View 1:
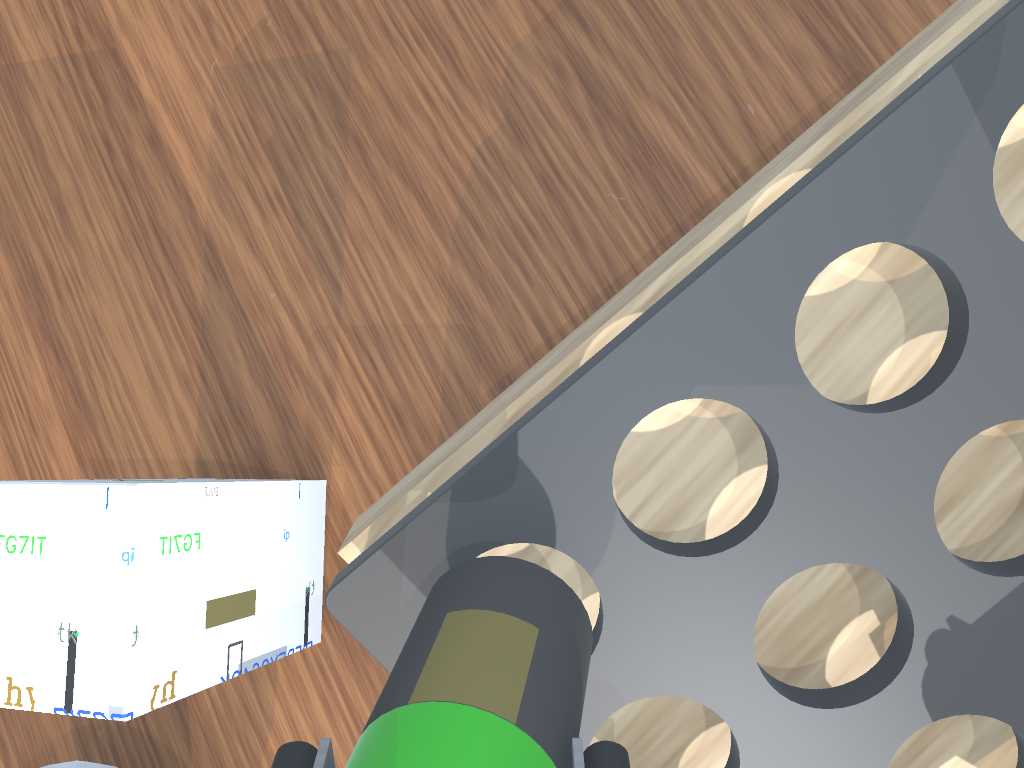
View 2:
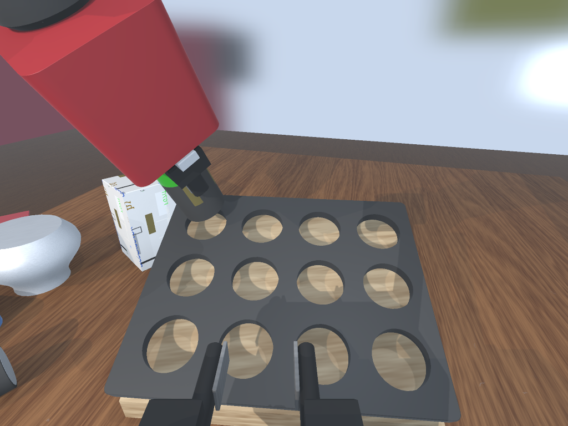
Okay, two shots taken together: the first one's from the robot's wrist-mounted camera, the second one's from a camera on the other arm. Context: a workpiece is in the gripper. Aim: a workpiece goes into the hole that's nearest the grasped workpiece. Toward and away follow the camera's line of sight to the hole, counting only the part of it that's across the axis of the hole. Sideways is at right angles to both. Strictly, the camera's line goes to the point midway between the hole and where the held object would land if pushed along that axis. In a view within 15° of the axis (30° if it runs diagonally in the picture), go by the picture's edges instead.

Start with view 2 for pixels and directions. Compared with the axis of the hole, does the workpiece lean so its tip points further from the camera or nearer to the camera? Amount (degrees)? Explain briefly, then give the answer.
Tip at [205, 205]
10 mm back along its center line: [199, 197]
If it were straight, that would be at [202, 197]
The difference has a component of 1.0 px further from the camera
At about 0.93 px/mm, that's 1.0 / 0.93 = 1.1 mm
Its back end leans asin(1.1 / 10) = 6° that way, so its tip points nearer to the camera
Final answer: Nearer, 6 deg

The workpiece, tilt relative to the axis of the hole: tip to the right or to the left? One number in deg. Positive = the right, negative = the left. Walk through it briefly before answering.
Tip at [205, 205]
10 mm back along its center line: [199, 197]
If it were straight, that would be at [202, 197]
The difference has a component of 2.8 px to the left
At about 1.35 px/mm, that's 2.8 / 1.35 = 2.1 mm
Its back end leans asin(2.1 / 10) = 12° that way, so its tip points to the right
Final answer: 12

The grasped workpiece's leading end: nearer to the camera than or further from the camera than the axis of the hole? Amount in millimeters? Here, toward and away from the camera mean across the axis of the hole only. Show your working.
View 2: tip at [205, 205], hole at [205, 222]
View 1: tip at [507, 629], hole at [523, 618]
Let g be the gap along the axis, d the offset away from view 2's camera, and s the offset to the right in view 2
s ≈ 3.8 mm
In view 2 it looks 13.0 mm out along the axis: 0.64 g + 0.77 d - 0.01 s = 13.0
In view 1 it looks -3.1 mm across the axis (right is positive): -0.93 d + 0.38 s = -3.1
Solving: g = 14.5 mm, d = 4.9 mm
Final answer: Further, 4.9 mm
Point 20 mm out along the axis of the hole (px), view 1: [523, 670]
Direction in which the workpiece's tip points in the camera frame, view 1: [0.19, -0.35, 0.92]
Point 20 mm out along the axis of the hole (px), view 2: [200, 206]
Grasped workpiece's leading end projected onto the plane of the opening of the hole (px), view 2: [208, 216]
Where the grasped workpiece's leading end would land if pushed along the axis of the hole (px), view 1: [508, 594]
